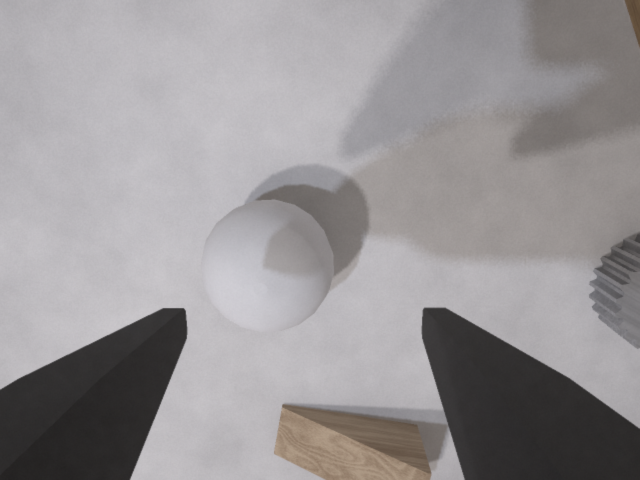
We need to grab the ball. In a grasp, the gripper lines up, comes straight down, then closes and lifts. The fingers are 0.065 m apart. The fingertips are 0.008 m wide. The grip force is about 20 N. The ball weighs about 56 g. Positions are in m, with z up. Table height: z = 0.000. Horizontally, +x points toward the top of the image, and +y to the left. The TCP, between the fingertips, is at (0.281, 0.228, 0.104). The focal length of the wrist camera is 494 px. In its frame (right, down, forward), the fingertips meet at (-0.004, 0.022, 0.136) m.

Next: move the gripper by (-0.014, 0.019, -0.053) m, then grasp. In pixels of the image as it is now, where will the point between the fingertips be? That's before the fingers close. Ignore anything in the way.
(259, 295)

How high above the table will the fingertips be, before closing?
0.050 m

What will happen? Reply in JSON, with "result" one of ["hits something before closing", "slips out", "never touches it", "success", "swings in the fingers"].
{"result": "slips out"}
